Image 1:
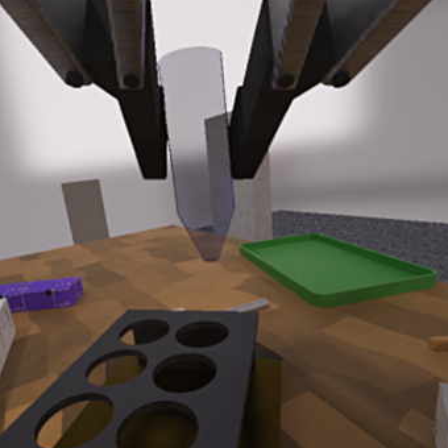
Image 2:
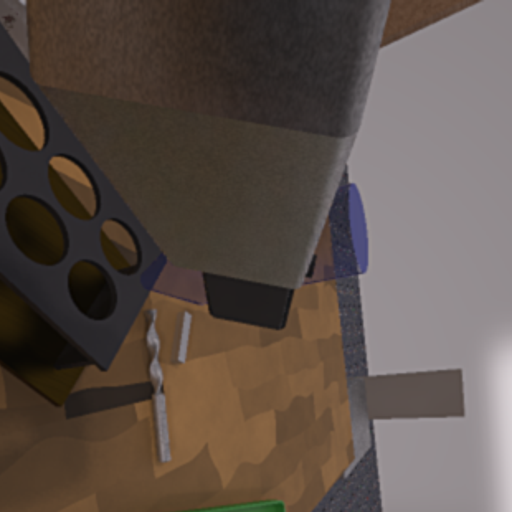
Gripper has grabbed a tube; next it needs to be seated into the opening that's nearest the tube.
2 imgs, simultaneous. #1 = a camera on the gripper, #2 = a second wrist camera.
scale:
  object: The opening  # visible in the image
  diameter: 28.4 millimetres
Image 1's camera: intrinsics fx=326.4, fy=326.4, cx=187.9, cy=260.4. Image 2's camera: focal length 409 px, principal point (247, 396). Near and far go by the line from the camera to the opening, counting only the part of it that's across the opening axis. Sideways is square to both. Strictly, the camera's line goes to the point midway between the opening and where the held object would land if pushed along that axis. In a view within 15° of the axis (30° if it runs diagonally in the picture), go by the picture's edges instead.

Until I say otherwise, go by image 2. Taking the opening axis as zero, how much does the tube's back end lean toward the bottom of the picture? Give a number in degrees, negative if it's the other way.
1
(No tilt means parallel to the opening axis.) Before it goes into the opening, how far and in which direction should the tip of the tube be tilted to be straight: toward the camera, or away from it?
2° away from the camera
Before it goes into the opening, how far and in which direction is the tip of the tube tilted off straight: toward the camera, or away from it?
2° toward the camera
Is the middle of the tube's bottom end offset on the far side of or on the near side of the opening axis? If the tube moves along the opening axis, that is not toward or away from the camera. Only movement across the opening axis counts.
near side
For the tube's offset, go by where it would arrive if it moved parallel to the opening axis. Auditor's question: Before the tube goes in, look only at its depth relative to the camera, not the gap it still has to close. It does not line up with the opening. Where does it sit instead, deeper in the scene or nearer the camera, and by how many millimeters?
Nearer the camera, 10 mm
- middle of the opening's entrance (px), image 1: (201, 333)
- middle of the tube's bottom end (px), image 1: (211, 260)
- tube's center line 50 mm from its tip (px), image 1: (199, 150)
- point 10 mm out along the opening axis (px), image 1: (200, 315)
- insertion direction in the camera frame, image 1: [0.11, 0.95, 0.28]
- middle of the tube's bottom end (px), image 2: (145, 281)
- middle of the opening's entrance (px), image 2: (93, 290)
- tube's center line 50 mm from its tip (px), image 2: (256, 254)
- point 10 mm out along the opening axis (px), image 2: (108, 286)
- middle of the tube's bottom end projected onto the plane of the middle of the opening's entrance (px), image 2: (79, 298)
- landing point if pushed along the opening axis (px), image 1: (218, 337)
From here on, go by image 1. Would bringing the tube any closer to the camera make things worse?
Yes
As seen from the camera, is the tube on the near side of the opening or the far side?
near
